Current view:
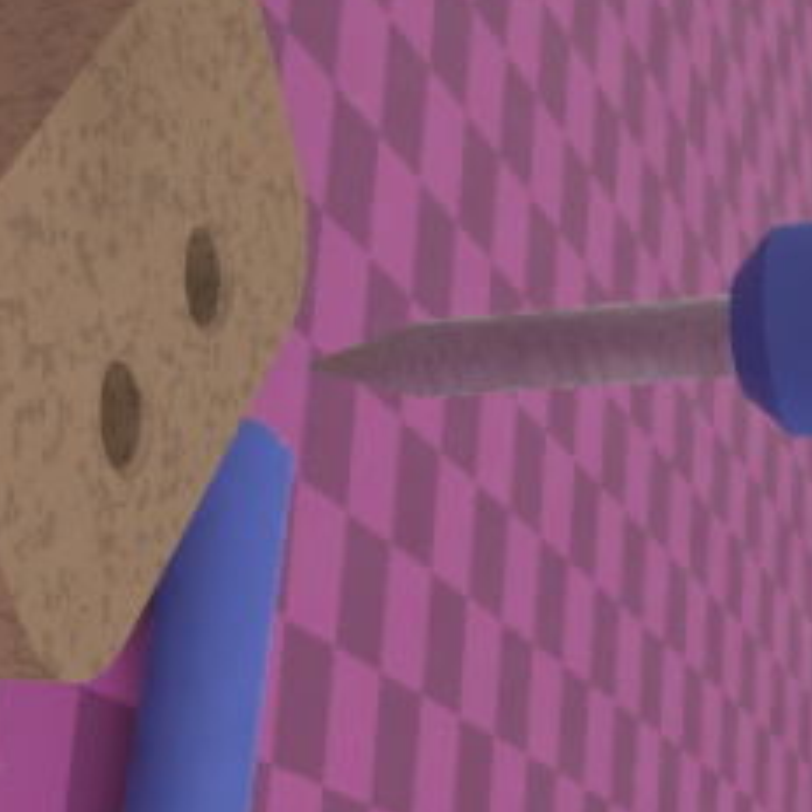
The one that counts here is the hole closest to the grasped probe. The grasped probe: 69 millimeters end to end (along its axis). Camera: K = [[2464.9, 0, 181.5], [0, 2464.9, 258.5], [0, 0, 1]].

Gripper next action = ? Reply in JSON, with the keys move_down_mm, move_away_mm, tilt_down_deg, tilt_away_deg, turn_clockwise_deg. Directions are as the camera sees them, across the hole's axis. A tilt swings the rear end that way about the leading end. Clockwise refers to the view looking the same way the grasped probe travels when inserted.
{"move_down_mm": 2.3, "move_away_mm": 3.0, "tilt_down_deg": 3, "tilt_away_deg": 0, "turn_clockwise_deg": 0}
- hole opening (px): (128, 414)
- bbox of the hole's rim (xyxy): [104, 360, 151, 469]
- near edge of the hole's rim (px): (104, 415)
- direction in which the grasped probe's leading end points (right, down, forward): [-0.91, 0.09, 0.41]
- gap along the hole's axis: 12 mm
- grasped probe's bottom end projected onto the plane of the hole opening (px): (103, 371)
